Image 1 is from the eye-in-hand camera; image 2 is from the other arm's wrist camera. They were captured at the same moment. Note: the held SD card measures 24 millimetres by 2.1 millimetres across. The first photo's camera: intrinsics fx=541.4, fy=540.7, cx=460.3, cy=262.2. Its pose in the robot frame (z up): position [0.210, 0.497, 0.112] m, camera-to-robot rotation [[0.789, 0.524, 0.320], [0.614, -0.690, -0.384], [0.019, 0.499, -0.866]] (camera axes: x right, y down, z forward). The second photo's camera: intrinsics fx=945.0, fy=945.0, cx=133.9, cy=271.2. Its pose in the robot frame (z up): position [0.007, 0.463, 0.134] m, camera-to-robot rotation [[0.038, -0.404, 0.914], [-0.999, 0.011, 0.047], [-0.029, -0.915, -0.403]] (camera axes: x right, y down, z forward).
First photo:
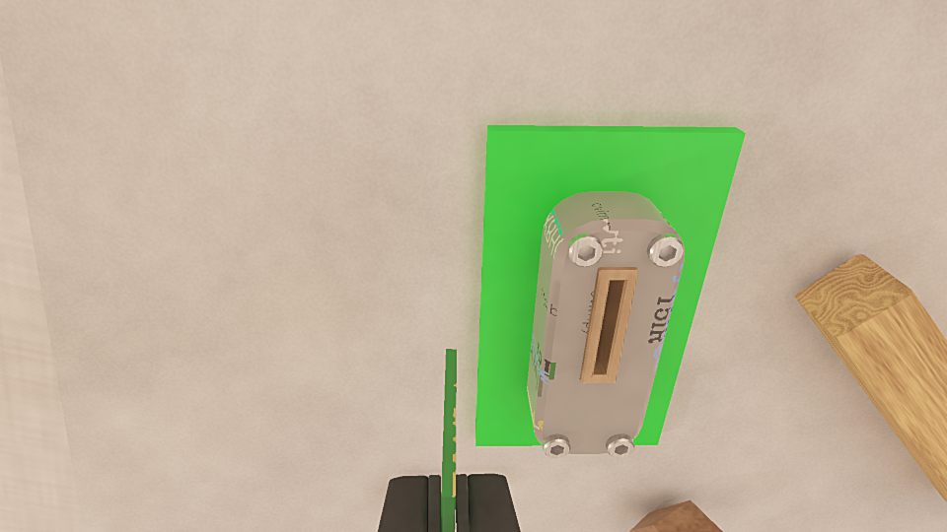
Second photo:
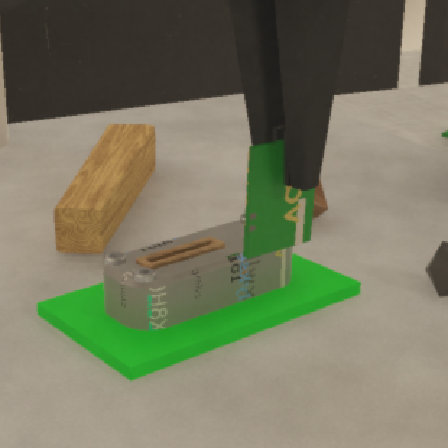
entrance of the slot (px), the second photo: [181, 250]
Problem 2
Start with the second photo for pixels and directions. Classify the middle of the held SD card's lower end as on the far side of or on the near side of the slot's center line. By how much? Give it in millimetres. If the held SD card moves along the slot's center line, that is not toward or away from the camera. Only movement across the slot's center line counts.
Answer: near side, 19.5 mm
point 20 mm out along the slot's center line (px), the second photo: [180, 189]
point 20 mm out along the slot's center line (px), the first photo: [636, 399]
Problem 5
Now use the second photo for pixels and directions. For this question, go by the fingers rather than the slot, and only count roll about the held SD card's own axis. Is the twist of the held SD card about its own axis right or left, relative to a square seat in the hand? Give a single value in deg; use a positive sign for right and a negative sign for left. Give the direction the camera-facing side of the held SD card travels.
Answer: -1
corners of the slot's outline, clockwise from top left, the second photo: [146, 258], [209, 239], [215, 242], [151, 261]
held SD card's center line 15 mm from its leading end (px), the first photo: [449, 454]
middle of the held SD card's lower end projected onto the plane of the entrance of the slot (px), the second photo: [276, 277]
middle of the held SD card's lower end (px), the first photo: [450, 393]
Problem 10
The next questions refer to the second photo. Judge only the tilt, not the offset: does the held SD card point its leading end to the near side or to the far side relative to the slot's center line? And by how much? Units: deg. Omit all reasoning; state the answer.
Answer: 0°
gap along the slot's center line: 8.8 mm
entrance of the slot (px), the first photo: [608, 331]
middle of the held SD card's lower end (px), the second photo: [277, 249]
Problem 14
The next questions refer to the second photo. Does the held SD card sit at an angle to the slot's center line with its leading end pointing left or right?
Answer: left
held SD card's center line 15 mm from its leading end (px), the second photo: [280, 199]
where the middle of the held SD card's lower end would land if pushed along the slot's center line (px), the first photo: [450, 365]
